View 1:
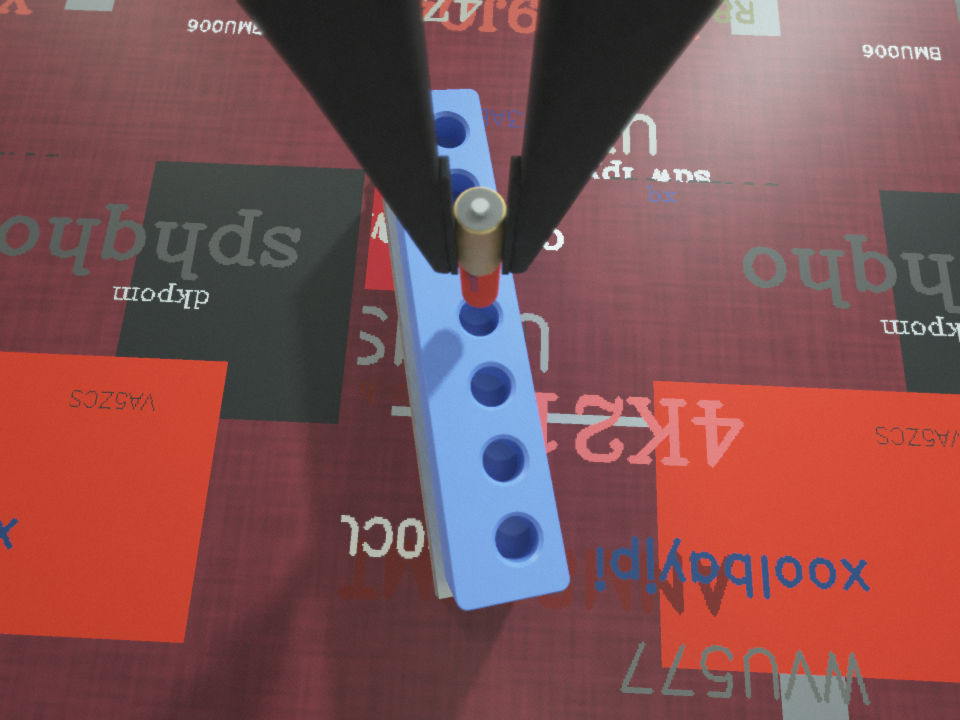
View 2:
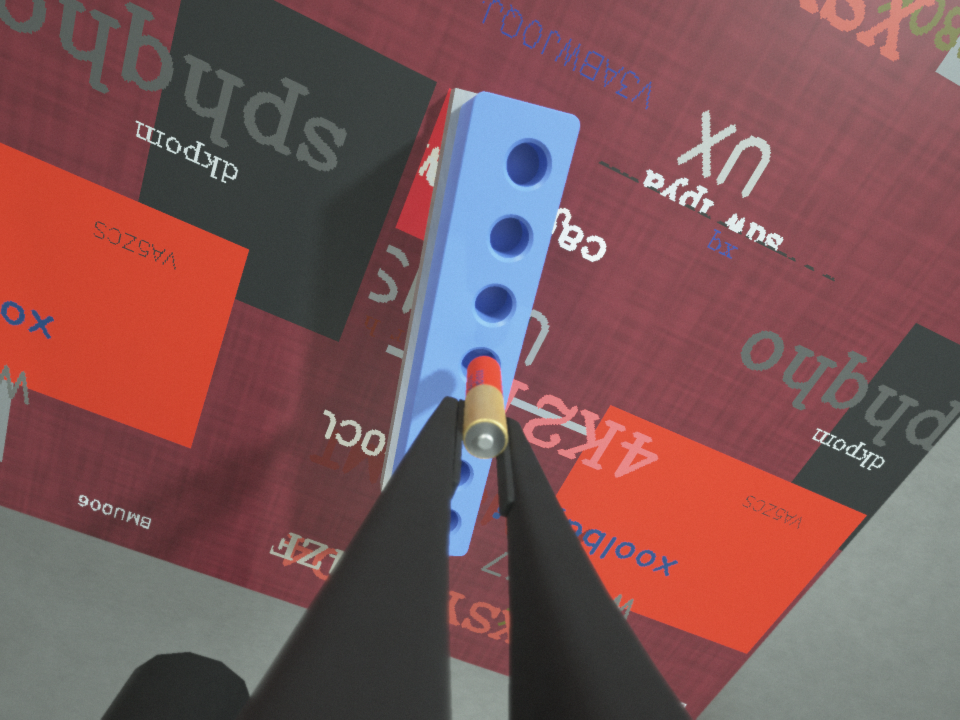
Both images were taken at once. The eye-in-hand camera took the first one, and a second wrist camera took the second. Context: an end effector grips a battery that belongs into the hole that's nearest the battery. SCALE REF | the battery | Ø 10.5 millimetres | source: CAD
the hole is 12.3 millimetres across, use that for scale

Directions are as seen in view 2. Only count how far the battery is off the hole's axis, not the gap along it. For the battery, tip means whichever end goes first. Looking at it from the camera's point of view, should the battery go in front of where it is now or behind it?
behind

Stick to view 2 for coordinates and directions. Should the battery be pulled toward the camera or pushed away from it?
pushed

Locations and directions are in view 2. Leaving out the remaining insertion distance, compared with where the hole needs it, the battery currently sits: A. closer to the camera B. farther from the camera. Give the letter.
A

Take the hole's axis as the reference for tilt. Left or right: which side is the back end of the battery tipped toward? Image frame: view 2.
Left

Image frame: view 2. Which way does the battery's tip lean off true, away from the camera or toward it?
Away
